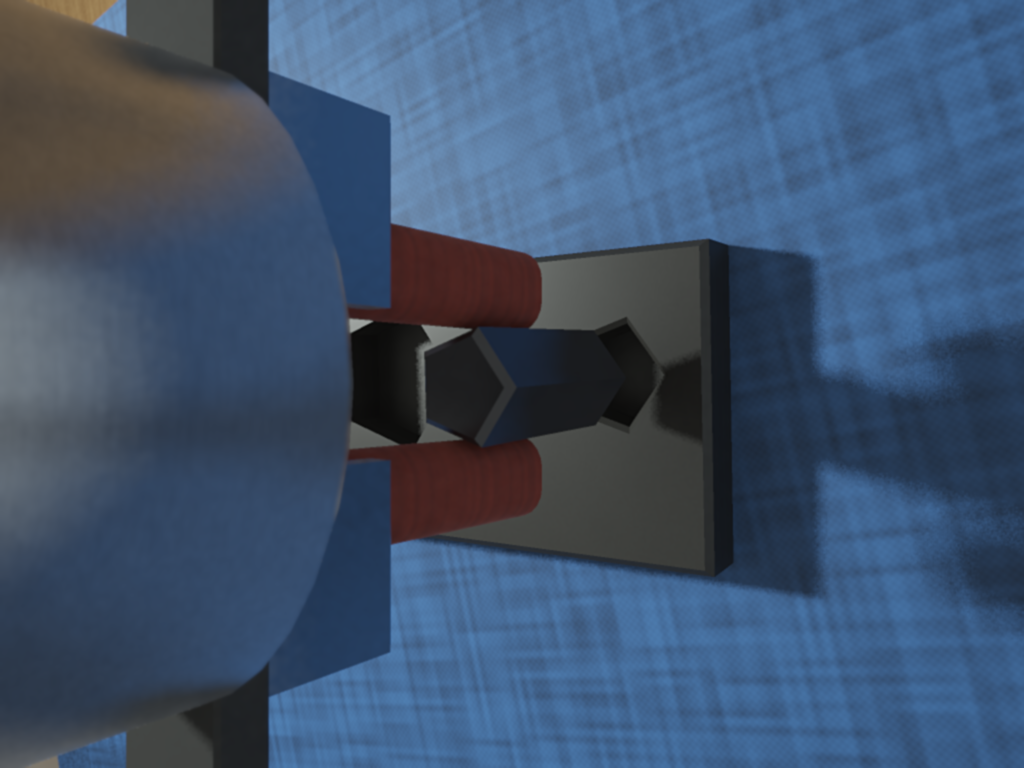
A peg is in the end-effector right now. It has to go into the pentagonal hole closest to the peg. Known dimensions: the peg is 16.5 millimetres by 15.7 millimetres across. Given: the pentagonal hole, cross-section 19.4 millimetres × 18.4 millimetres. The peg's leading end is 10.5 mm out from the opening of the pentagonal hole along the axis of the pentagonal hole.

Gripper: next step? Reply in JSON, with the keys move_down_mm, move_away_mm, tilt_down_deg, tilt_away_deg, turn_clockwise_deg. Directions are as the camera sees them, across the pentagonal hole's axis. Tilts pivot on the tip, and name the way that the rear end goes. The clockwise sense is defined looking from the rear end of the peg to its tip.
{"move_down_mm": 0.0, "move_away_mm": -0.1, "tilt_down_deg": 0, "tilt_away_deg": 0, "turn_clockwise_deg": 0}
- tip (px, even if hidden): [583, 377]
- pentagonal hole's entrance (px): [610, 375]
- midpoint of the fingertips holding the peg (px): [522, 384]
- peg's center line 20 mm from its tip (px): [522, 382]
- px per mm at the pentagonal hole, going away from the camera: 4.8
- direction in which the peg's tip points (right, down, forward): [0.55, -0.04, 0.83]
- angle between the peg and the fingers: 5°
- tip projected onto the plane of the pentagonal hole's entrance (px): [610, 375]
